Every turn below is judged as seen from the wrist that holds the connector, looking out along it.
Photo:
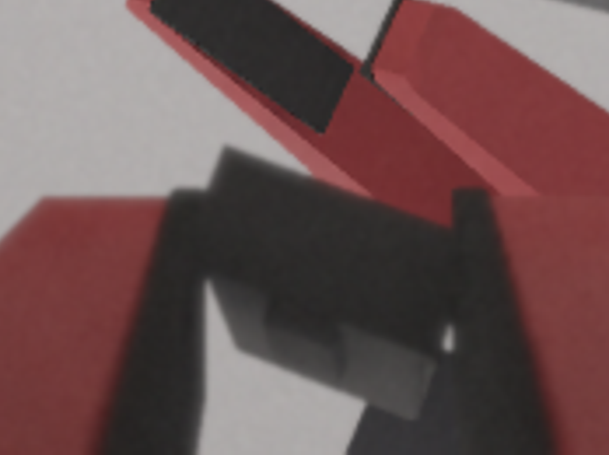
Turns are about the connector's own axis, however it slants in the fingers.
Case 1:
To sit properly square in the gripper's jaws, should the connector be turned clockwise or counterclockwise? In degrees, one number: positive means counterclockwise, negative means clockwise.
+20

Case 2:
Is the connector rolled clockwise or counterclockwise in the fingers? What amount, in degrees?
clockwise, 20°
